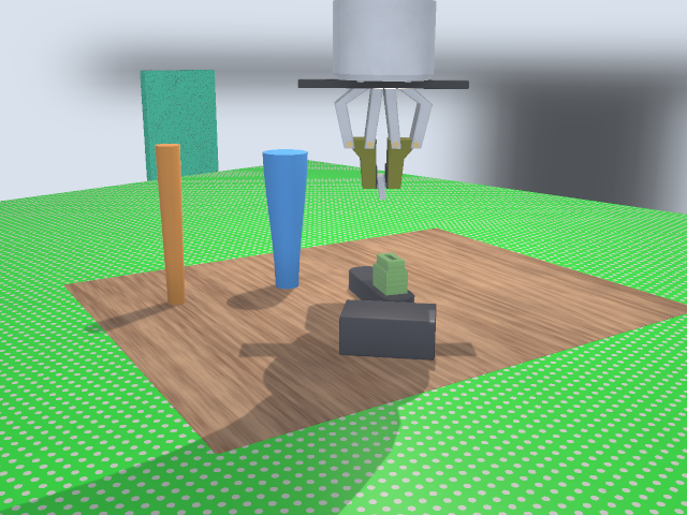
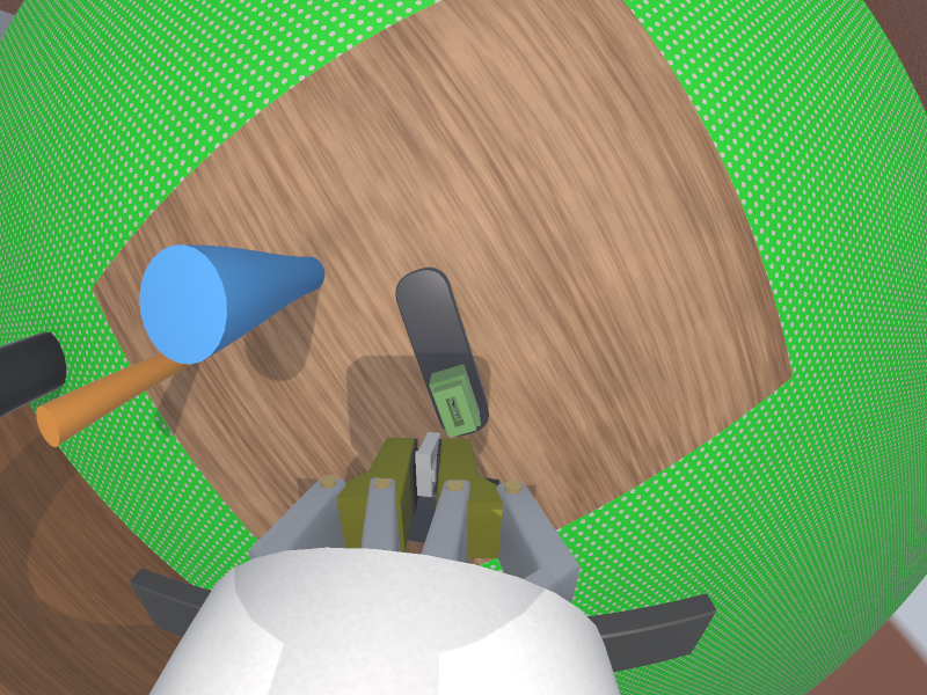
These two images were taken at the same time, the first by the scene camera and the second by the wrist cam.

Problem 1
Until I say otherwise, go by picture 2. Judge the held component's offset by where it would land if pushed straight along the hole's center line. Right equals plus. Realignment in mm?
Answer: 7.2 mm
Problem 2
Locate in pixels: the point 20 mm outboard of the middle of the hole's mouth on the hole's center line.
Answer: [454, 430]
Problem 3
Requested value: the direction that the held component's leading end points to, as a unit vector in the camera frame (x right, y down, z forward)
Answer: [0.14, -0.25, 0.96]
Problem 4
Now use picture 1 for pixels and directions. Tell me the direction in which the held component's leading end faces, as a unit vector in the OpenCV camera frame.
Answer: [0.14, 0.95, 0.27]
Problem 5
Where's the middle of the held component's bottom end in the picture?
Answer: [382, 197]
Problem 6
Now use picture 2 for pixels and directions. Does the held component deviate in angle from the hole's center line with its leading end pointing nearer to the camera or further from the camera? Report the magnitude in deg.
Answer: nearer, 1°
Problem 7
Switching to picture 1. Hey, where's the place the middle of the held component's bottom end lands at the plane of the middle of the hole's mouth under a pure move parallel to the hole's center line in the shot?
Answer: [381, 255]
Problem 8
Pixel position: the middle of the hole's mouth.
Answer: [390, 257]
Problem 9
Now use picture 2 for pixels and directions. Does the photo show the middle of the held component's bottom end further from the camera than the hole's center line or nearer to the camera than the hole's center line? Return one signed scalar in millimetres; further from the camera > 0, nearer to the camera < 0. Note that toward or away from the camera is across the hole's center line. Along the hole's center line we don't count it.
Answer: -4.1
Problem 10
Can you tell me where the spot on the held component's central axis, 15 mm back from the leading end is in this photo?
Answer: [425, 471]
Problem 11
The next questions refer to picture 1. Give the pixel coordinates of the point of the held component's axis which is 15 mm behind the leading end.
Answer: [380, 178]
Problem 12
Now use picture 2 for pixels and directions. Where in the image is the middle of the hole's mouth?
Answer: [455, 412]
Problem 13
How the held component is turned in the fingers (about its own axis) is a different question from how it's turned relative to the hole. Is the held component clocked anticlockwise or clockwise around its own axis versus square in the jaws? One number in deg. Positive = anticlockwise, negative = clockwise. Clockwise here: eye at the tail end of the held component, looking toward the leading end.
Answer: 0
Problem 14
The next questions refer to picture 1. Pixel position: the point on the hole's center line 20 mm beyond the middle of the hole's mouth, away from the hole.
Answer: [391, 232]
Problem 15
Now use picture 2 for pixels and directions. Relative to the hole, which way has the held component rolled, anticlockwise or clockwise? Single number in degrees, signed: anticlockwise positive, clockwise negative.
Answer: -18
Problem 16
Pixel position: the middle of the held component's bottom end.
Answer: [434, 450]
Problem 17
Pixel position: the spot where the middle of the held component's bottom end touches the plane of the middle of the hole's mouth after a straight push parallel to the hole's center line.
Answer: [440, 403]
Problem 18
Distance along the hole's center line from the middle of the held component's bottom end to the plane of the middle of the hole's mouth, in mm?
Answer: 46.1 mm
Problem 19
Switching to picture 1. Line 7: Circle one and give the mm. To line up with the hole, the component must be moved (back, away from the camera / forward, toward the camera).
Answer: Forward, toward the camera, 4.0 mm
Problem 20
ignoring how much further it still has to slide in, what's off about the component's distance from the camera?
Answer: it's too far
